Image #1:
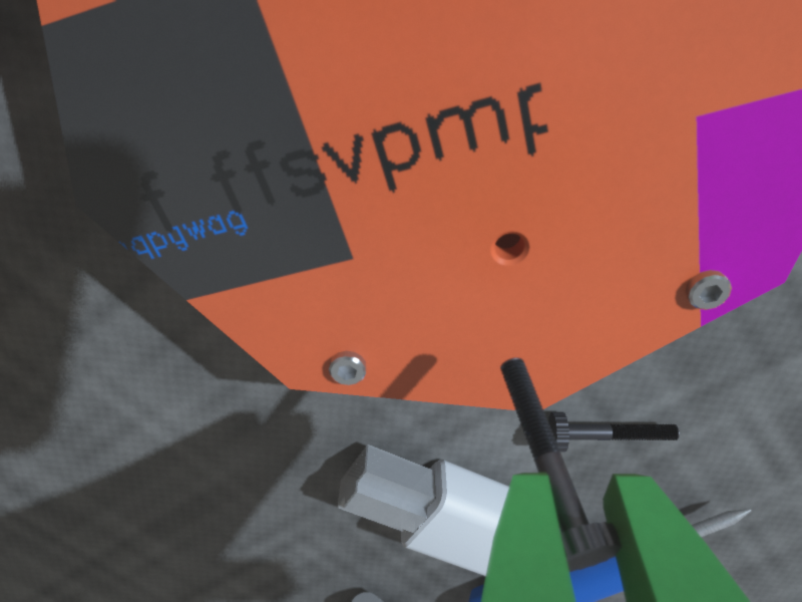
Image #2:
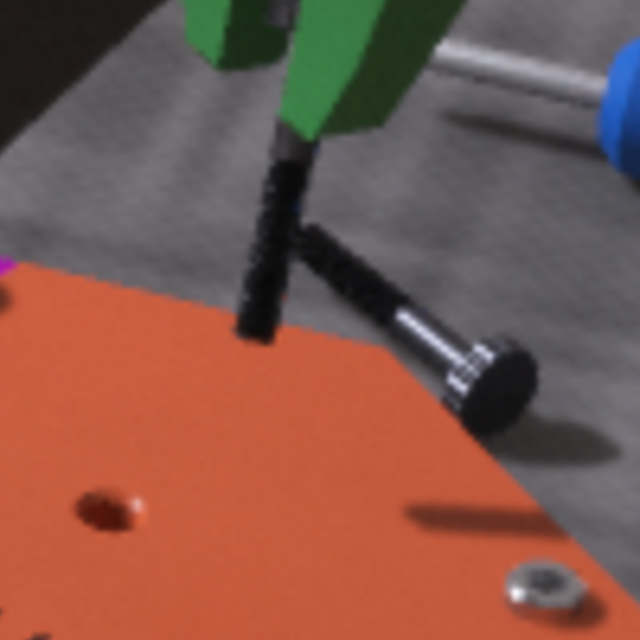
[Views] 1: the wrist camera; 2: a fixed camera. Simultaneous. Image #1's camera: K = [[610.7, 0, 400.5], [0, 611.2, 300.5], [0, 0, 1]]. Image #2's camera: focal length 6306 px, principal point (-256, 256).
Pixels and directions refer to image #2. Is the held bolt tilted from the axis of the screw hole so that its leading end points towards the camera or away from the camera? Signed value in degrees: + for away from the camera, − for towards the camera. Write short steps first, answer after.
If it were straight, the held bolt would be seen about 57° from end-on
It's seen about 78° from end-on
Its back end leans 78 - 57 = 21° away from the camera, so its leading end points towards the camera
Answer: -21
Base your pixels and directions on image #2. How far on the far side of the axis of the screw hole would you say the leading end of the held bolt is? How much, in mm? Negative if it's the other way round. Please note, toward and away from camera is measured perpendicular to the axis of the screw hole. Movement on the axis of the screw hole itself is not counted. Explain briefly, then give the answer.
Image #2: leading end at (253, 338), screw hole at (111, 511)
Image #1: leading end at (511, 364), screw hole at (510, 248)
Let g be the gap along the axis, d the offset away from image #2's camera, and s the offset to the right in image #2
s ≈ 7.6 mm
In image #2 it looks 11.9 mm out along the axis: 0.82 g + 0.57 d - 0.01 s = 11.9
In image #1 it looks -3.5 mm across the axis (right is positive): 0.51 d - 0.86 s = -3.5
Solving: g = 10.5 mm, d = 6.0 mm
Answer: 6.0
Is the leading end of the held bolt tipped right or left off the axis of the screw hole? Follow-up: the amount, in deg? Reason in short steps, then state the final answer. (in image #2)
Leading end at (253, 338)
10 mm back along its center line: (286, 187)
If it were straight, that would be at (270, 206)
The difference has a component of 14.0 px right
At about 15.95 px/mm, that's 14.0 / 15.95 = 0.9 mm
Its back end leans asin(0.9 / 10) = 5° that way, so its leading end points left
Answer: left, 5°
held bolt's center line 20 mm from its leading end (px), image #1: (577, 533)
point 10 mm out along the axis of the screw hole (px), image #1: (522, 292)
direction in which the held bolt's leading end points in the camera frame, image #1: [-0.20, -0.76, 0.62]
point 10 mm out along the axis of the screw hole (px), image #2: (126, 381)
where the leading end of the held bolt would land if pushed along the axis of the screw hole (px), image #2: (236, 472)
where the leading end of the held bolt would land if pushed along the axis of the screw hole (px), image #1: (500, 314)
